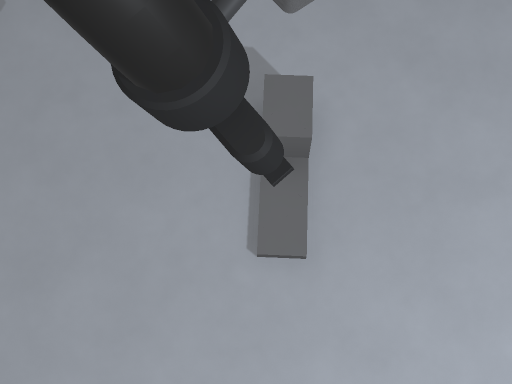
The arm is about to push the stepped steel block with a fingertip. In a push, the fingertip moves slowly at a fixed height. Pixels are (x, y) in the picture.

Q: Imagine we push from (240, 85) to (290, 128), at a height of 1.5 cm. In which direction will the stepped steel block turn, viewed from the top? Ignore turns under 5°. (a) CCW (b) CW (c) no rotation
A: b
